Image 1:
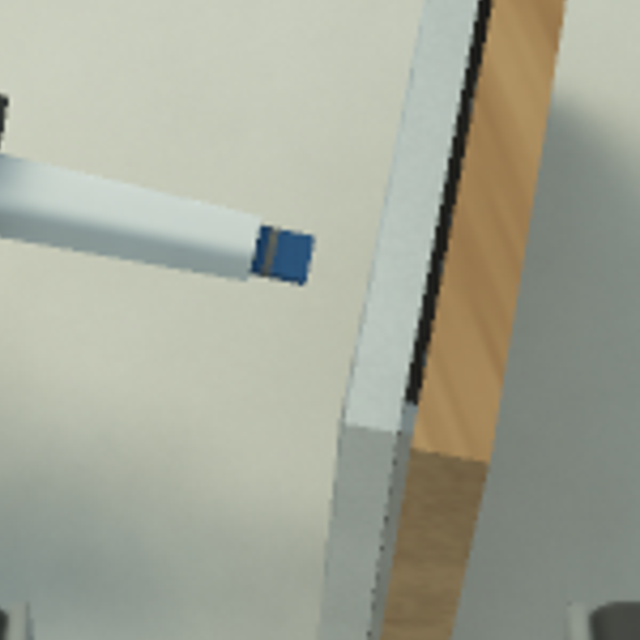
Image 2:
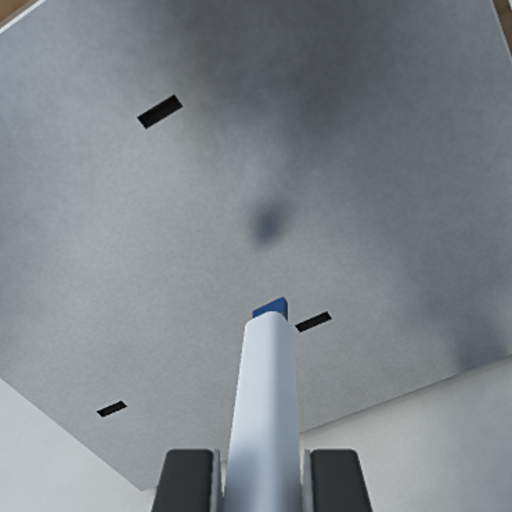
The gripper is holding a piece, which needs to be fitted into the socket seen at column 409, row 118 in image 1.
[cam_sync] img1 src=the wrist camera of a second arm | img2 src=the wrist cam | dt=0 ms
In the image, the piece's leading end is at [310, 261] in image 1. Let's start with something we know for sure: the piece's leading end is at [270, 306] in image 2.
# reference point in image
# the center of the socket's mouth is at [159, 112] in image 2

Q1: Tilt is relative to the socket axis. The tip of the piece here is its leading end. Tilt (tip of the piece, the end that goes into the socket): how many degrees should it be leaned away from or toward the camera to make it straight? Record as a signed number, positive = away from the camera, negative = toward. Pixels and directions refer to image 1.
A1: -4°
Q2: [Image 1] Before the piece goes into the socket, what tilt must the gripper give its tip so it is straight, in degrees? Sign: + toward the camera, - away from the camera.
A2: +4°
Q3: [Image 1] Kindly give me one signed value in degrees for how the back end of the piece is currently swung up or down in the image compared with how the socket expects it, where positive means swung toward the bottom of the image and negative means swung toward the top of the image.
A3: -2°
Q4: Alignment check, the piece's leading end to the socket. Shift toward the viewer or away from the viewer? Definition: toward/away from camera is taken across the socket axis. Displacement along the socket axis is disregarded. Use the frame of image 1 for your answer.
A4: Toward
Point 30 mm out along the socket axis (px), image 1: [132, 70]
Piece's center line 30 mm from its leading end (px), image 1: [61, 208]
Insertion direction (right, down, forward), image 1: [0.98, 0.18, -0.06]
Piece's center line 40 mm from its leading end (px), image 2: [263, 491]
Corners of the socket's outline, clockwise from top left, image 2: [136, 117], [174, 94], [183, 106], [145, 129]
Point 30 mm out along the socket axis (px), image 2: [134, 226]
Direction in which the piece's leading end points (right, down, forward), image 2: [0.03, -0.65, 0.76]
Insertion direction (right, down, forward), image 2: [0.00, -0.71, 0.70]
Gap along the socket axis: 9.6 mm
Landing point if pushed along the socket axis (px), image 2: [269, 271]
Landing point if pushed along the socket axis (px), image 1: [389, 275]
